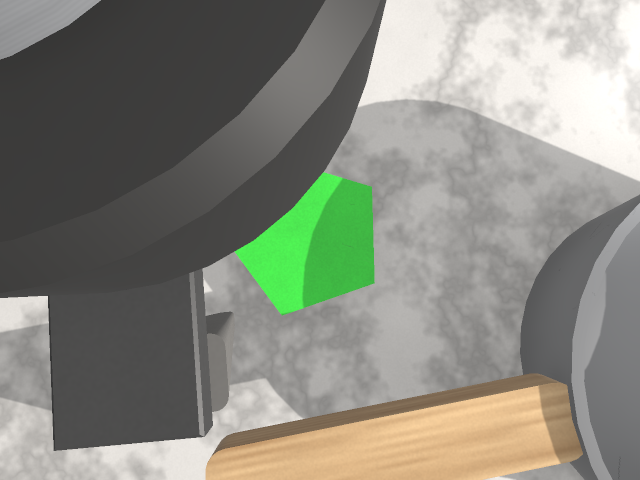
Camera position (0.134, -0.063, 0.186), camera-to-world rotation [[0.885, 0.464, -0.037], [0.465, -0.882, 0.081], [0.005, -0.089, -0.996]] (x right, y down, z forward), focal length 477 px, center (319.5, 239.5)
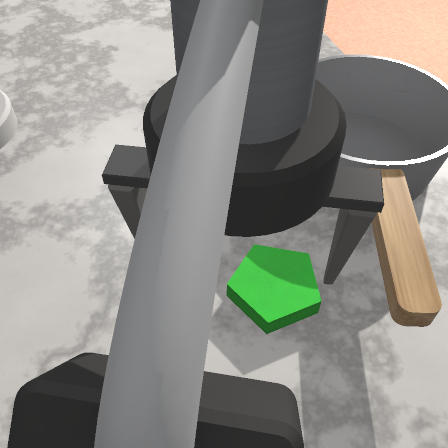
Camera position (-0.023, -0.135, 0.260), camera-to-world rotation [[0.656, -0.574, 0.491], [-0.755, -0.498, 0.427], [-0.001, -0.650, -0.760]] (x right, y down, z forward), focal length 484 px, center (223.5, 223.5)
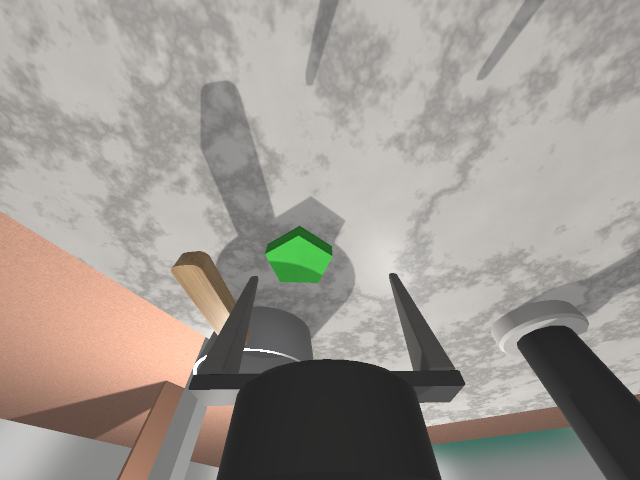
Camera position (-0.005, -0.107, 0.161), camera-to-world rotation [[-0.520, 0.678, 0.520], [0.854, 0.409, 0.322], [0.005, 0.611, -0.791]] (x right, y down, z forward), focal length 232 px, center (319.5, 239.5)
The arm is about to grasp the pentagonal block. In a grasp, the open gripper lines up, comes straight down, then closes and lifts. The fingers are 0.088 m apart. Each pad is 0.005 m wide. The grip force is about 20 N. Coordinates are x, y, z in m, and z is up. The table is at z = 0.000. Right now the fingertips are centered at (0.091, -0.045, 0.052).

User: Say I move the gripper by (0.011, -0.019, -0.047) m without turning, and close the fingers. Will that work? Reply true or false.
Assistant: false

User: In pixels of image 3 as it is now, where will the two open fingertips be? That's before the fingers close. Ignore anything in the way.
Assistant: (243, 235) and (349, 233)

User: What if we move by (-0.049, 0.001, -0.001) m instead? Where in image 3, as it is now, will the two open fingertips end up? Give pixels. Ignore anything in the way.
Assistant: (293, 227) and (449, 223)

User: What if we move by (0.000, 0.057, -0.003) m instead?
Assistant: (328, 301) and (444, 298)

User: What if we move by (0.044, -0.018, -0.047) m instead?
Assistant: (232, 261) and (329, 259)

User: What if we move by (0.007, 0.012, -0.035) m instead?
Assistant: (277, 256) and (384, 254)

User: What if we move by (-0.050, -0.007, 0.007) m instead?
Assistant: (280, 227) and (447, 223)

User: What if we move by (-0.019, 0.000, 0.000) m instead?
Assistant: (269, 260) and (409, 257)
